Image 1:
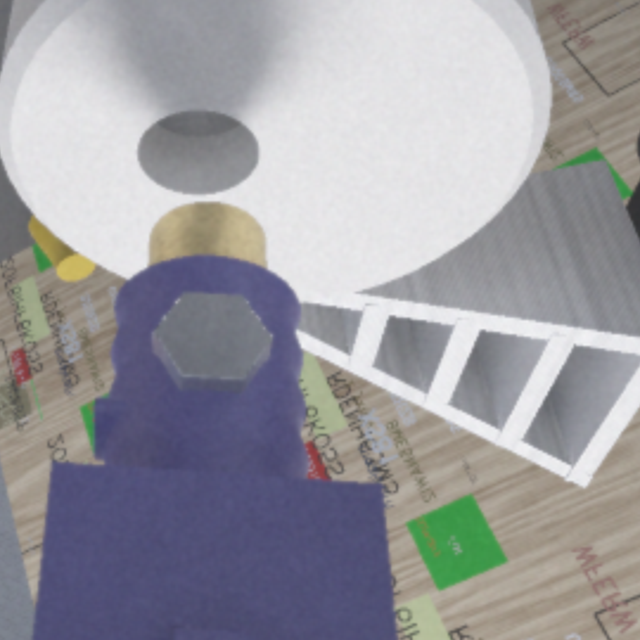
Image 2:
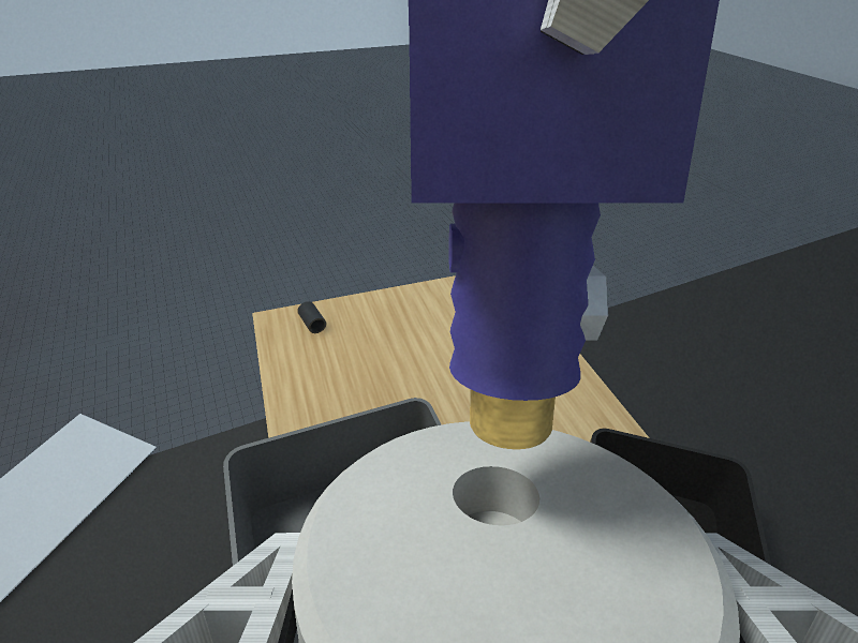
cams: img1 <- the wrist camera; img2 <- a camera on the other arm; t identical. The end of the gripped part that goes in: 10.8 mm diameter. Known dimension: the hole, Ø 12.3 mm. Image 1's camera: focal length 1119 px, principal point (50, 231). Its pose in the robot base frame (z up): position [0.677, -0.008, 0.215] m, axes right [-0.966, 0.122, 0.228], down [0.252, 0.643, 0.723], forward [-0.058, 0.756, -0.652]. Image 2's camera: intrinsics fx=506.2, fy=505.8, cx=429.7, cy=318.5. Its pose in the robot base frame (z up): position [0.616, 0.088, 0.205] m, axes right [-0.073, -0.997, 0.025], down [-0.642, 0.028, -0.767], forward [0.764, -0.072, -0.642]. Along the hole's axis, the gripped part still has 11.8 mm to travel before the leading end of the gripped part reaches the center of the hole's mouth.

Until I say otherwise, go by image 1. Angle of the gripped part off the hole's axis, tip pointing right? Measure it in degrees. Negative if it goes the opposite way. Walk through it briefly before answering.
Tip at (207, 237)
30 mm back along its center line: (203, 542)
If it were straight, that would be at (203, 542)
The difference has a component of 0.0 px right
At about 13.36 px/mm, that's 0.0 / 13.36 = 0.0 mm
Its rear end leans asin(0.0 / 30) = 0° that way
Answer: 0
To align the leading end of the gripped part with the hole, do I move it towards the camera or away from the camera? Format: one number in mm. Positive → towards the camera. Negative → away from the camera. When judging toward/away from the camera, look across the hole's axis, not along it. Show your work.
Image 1: tip at (207, 237), hole at (197, 154)
Image 2: tip at (510, 426), hole at (495, 493)
Let g be the gap along the axis, d the offset away from image 1's camera, and s the offset to the right in image 1
s ≈ 1.0 mm
In image 1 it looks 7.7 mm out along the axis: 0.72 g + 0.69 d = 7.7
In image 2 it looks 1.4 mm across the axis (right is positive): -0.98 d + 0.2 s = 1.4
Solving: g = 11.9 mm, d = -1.2 mm
Answer: -1.2
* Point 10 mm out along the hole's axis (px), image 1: (196, 230)
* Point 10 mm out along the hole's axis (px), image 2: (499, 433)
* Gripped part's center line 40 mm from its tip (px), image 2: (532, 95)
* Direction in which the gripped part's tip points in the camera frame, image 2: [0.00, 0.93, 0.36]
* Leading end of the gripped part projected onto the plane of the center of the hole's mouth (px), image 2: (505, 498)
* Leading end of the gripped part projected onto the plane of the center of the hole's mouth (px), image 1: (208, 146)
